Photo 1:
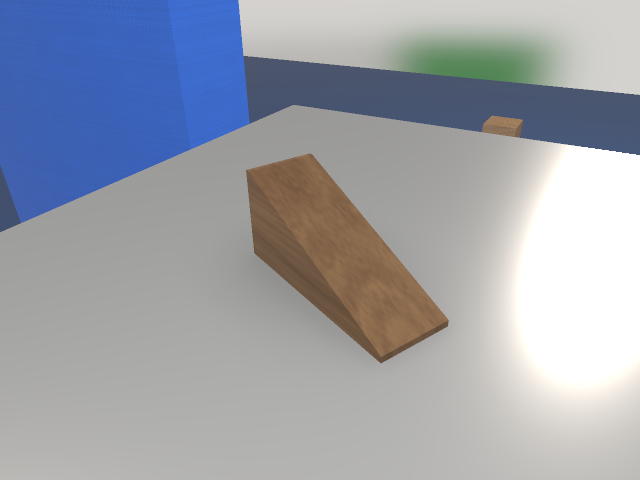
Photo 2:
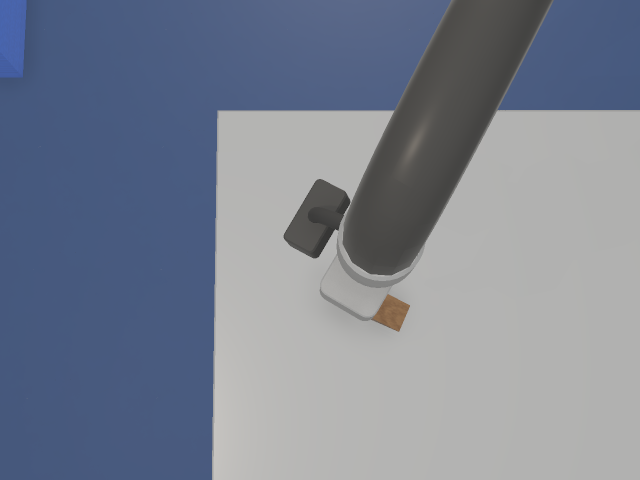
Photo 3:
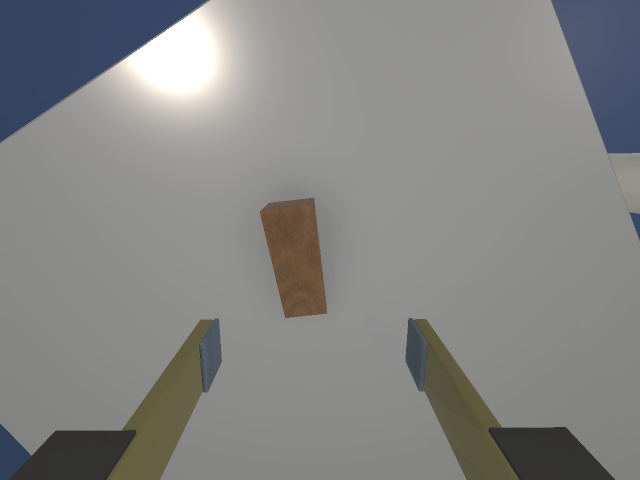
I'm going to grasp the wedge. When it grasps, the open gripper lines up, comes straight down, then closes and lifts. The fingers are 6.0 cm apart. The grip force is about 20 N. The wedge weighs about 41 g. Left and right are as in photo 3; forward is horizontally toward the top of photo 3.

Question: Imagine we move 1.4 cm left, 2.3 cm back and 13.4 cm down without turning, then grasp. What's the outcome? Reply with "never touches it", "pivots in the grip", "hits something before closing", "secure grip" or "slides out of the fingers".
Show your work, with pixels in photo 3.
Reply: Open fingertips: [253, 273] and [336, 273]
Their height above the table: 1.2 cm
Way in: clear.
The fingers overlap it by 1.2 cm from their tips.
Width at the pads: 3.3 cm
Once gripped, the pads press on it head-on.
Weight: about 41 g
Center of mass: [296, 247], 1.9 cm horizontally from the middle of where it's gripped
The pads can hold that.
Answer: secure grip
